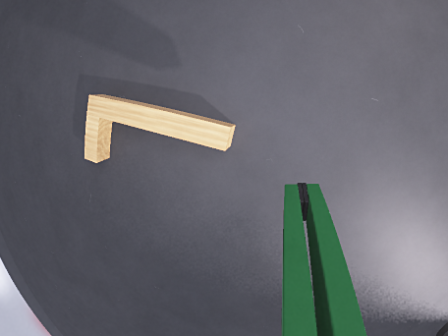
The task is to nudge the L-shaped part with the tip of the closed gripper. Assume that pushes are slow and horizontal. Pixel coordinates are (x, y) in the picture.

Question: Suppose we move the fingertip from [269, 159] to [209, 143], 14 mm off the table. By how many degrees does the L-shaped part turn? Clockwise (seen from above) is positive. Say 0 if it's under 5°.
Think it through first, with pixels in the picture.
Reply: In the picture, it goes mostly left.
The center of mass is at [137, 122].
The push's line passes through the center of mass.
Pushing left, through the center of mass, slides it with almost no turn.
Answer: 0
